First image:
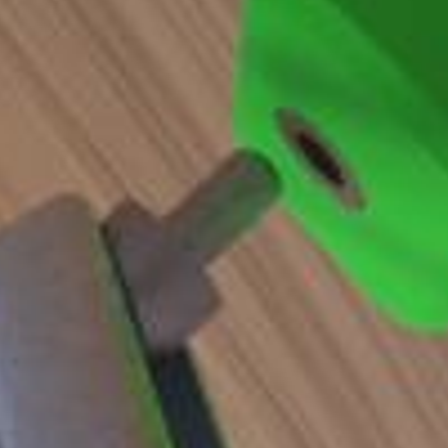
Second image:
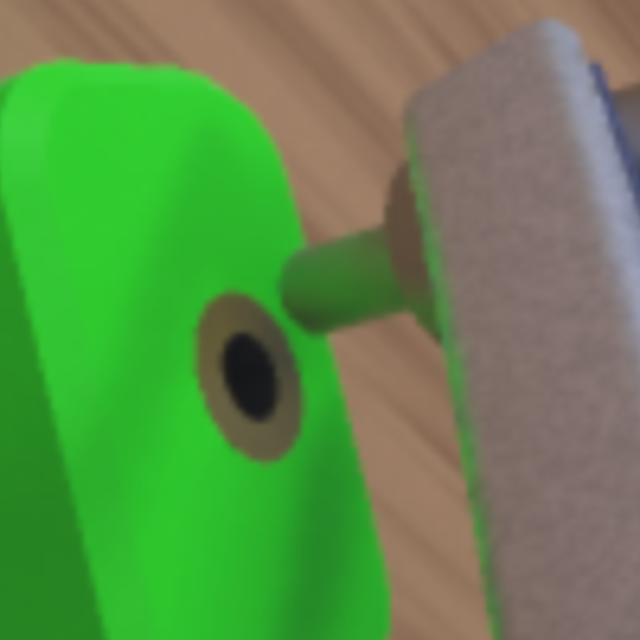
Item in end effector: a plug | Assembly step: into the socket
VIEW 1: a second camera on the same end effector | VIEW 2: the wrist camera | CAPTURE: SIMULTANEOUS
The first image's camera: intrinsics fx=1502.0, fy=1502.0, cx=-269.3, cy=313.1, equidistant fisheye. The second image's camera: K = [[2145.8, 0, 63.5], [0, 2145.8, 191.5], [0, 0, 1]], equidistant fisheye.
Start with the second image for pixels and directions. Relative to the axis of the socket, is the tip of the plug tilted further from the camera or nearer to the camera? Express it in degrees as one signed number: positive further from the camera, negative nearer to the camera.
2
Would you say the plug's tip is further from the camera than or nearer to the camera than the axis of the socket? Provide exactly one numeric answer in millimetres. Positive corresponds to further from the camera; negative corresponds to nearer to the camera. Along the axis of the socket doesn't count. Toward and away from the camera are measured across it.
3.8
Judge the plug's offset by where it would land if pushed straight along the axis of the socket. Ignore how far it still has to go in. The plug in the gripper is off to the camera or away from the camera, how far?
Away from the camera, 3.8 mm.
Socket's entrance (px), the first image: (320, 159)
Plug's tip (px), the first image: (265, 166)
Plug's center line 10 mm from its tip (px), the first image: (181, 245)
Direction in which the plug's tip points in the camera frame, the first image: [0.75, -0.66, -0.03]
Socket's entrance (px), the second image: (250, 377)
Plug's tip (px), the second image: (298, 296)
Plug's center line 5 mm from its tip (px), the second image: (362, 277)
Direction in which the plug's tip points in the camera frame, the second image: [-0.72, 0.26, 0.64]
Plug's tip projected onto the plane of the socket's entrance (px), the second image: (263, 307)
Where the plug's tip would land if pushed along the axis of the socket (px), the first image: (288, 146)
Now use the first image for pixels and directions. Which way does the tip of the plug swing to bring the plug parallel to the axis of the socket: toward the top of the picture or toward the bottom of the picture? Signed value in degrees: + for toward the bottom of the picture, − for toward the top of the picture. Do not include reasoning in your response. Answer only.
1
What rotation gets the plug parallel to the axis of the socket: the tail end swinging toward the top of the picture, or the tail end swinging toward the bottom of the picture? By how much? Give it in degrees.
1 degree up
